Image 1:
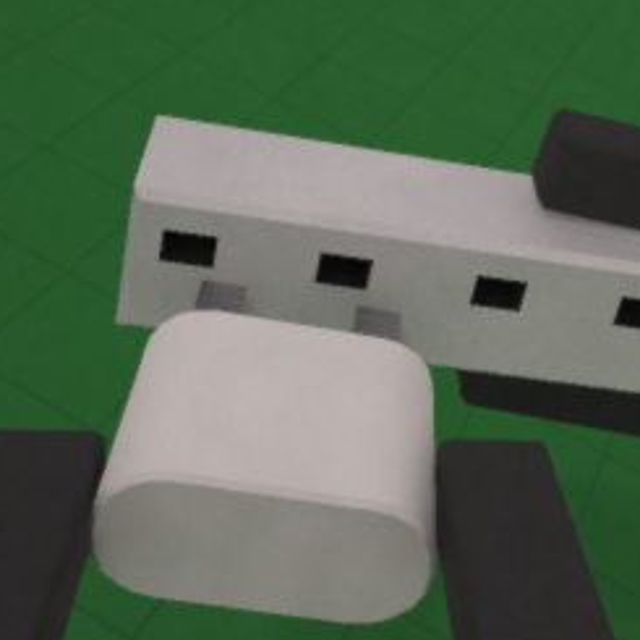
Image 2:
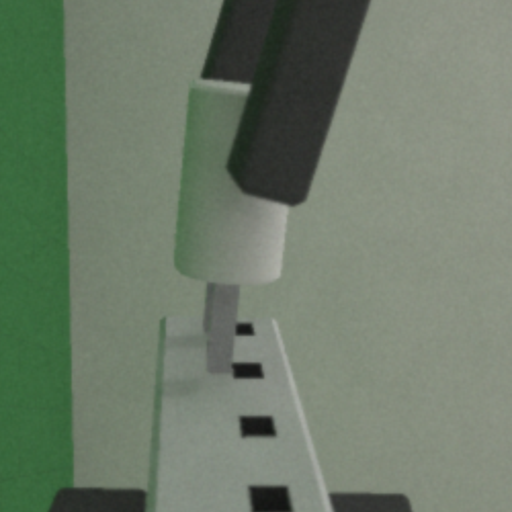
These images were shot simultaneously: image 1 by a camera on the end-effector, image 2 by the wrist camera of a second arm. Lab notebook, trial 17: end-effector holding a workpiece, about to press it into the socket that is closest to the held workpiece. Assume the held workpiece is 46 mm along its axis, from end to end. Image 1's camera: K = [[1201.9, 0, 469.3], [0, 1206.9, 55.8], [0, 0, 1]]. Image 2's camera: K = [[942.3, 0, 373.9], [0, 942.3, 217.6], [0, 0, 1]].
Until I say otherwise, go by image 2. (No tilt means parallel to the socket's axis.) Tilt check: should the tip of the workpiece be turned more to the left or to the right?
right
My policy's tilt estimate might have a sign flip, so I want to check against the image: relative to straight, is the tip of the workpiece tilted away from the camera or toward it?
The tip is tilted toward the camera.
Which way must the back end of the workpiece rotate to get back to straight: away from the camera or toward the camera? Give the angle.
Toward the camera, 3°
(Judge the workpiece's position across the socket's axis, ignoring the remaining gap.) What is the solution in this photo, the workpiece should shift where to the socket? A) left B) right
B
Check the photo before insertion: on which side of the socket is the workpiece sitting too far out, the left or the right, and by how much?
The left, 5.0 mm
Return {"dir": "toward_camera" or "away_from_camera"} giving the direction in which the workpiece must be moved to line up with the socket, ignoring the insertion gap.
{"dir": "away_from_camera"}
